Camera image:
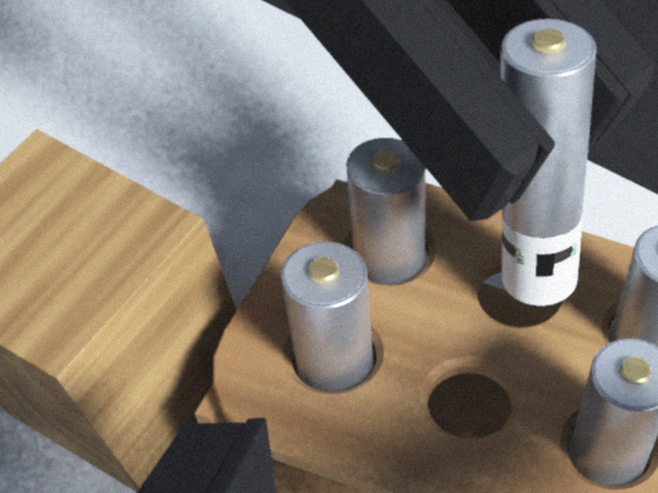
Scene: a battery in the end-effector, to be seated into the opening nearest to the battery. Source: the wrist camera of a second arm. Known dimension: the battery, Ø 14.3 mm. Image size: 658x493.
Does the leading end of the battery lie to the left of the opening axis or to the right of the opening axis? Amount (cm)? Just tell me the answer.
right, 0.40 cm
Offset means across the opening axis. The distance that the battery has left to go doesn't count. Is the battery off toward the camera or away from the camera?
toward the camera
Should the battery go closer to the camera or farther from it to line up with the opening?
Farther
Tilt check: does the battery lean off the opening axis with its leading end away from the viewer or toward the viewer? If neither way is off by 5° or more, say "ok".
ok
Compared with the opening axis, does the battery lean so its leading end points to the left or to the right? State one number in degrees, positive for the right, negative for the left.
4.8
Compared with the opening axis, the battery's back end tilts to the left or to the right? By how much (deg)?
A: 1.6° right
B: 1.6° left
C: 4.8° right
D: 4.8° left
D
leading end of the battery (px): (539, 278)
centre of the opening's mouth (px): (517, 290)
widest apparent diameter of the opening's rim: 80 px
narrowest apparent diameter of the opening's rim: 63 px
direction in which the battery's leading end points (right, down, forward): [0.00, 0.57, 0.82]
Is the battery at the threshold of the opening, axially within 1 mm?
no
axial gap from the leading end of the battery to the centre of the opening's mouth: 0.73 cm
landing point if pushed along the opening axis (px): (535, 302)
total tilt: 6.1°
